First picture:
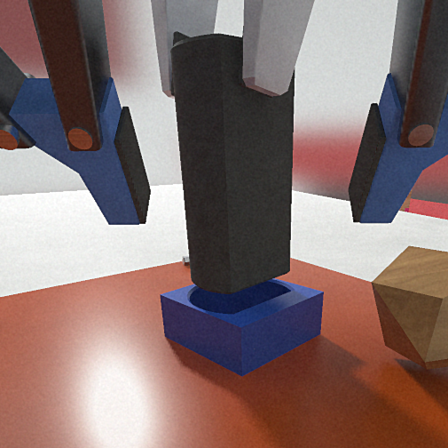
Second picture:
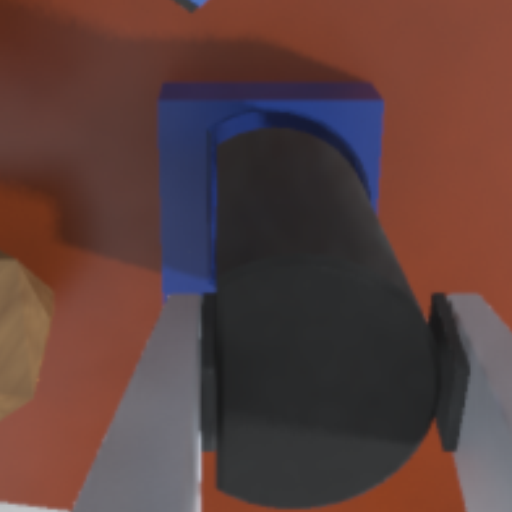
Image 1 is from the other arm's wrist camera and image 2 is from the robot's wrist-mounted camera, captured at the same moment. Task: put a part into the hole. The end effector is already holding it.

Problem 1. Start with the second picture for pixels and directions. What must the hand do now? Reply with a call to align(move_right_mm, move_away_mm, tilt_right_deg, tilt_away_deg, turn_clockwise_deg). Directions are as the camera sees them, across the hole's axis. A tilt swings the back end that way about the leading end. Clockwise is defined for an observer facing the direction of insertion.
align(-0.3, -0.6, 0, 1, 0)
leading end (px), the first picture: (241, 277)
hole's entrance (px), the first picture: (241, 293)
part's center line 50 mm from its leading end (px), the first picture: (237, 143)
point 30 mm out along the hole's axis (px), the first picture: (240, 219)
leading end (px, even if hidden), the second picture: (271, 219)
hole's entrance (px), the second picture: (268, 208)
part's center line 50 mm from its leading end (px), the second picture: (285, 312)
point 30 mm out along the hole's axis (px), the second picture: (275, 256)
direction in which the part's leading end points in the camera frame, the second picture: [-0.01, -0.37, 0.93]
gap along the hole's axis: 6.4 mm
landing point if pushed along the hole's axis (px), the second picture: (270, 210)
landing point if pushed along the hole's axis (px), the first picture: (241, 292)
